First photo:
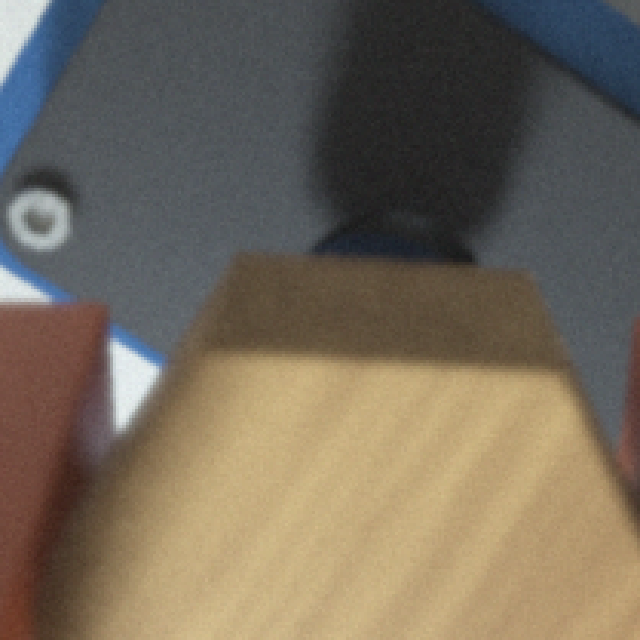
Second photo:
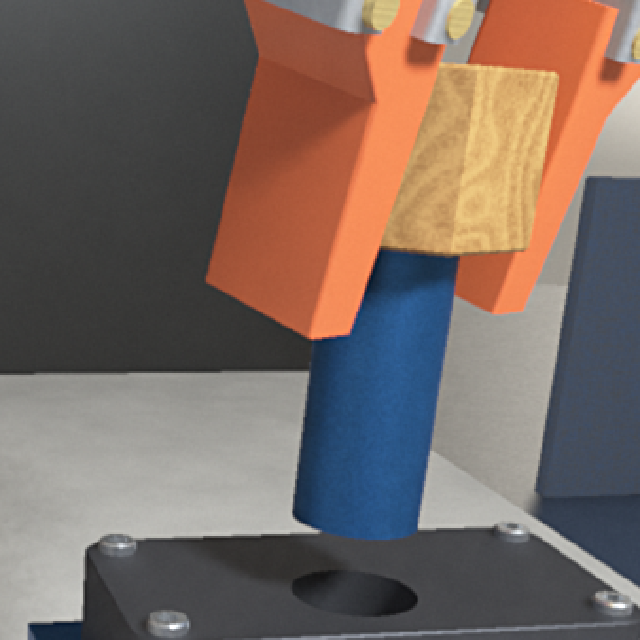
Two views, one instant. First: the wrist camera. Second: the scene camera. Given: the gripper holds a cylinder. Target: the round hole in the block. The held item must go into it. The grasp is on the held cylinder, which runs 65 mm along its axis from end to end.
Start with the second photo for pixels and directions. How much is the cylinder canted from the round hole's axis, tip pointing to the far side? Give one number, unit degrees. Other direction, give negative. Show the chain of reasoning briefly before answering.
Tip at (354, 519)
30 mm back along its center line: (382, 321)
If it were straight, that would be at (377, 322)
The difference has a component of 1.1 px to the far side
At about 1.28 px/mm, that's 1.1 / 1.28 = 0.9 mm
Its rear end leans asin(0.9 / 30) = 2° that way, so its tip points to the near side
So: -2
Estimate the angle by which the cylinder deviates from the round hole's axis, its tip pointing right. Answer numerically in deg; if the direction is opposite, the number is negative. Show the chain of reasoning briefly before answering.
Tip at (354, 519)
30 mm back along its center line: (382, 321)
If it were straight, that would be at (377, 322)
The difference has a component of 4.5 px right
At about 7.02 px/mm, that's 4.5 / 7.02 = 0.6 mm
Its rear end leans asin(0.6 / 30) = 1° that way, so its tip points left
So: -1
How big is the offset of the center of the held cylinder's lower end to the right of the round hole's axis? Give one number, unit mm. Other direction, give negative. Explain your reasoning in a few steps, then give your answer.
Tip at (354, 519), round hole at (354, 592)
Gap along the axis ≈ 12.2 mm
Pushed straight in, it lands at (346, 593)
Its miss has a component of 7.8 px left
Scale that way ≈ 6.5 px/mm
Offset = 7.8 / 6.5 = 1.2 mm
So: -1.2
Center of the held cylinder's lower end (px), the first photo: (370, 339)
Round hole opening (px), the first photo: (390, 313)
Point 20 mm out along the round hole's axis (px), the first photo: (383, 368)
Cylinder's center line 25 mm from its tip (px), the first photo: (369, 422)
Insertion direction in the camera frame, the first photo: [0.05, -0.30, 0.95]
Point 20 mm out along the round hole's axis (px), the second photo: (368, 469)
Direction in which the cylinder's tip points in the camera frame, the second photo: [-0.07, 0.93, 0.37]
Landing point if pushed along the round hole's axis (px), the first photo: (376, 307)
